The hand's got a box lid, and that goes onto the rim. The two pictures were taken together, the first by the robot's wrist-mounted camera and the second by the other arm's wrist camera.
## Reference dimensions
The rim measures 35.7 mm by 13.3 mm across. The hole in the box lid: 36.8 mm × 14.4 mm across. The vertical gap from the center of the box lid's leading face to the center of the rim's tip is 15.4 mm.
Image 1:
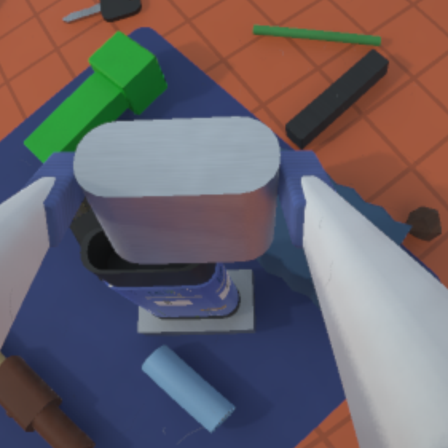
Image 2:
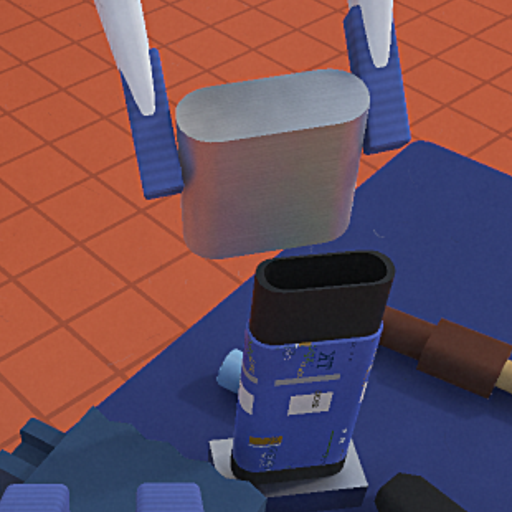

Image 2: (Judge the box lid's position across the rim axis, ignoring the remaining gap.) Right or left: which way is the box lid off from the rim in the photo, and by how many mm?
Left, 16.1 mm

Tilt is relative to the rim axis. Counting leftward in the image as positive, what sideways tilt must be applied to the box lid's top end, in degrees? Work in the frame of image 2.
-2.4°

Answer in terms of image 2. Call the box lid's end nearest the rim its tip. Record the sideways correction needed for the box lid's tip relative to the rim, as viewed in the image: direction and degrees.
Left, 2.4°

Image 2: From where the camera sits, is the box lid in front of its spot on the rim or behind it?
in front

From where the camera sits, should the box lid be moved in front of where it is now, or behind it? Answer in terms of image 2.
behind

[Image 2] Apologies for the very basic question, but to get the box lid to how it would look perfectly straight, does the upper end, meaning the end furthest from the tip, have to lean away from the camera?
Yes
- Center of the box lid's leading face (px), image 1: (191,230)
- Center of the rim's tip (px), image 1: (141,248)
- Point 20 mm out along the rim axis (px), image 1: (118,226)
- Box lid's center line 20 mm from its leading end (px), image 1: (182,190)
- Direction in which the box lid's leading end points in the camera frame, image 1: [0.05, 0.58, 0.81]
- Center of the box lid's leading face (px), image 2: (265,225)
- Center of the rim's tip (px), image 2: (325,270)
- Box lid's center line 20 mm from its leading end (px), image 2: (269,158)
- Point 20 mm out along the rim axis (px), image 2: (338,204)
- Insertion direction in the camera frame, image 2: [-0.01, 0.61, 0.79]
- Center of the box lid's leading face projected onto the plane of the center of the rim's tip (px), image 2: (259,275)
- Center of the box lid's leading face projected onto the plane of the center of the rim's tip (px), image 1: (202,247)

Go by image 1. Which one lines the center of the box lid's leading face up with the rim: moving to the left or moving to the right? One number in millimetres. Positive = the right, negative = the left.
-16.9
